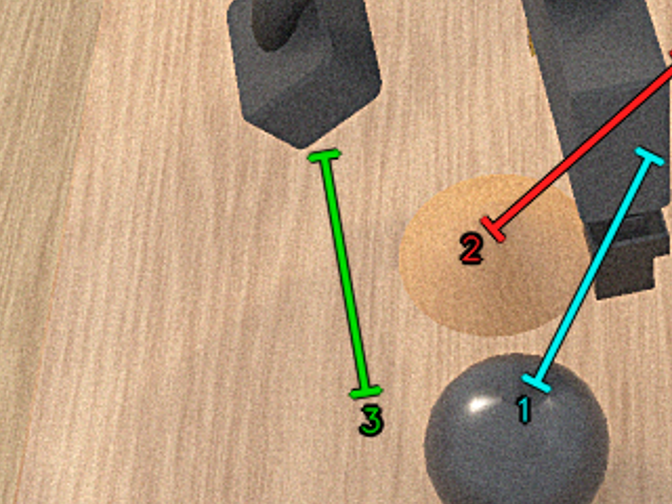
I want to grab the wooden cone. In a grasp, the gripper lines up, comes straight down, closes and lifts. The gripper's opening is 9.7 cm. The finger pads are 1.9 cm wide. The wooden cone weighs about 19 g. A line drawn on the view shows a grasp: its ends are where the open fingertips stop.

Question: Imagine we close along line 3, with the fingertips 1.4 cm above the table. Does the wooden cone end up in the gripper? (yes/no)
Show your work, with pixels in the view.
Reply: Open fingertips: (324, 155) and (365, 392)
Way in: clear.
Between the pads: nothing. They close 2.6 cm to the side of it.
Answer: no
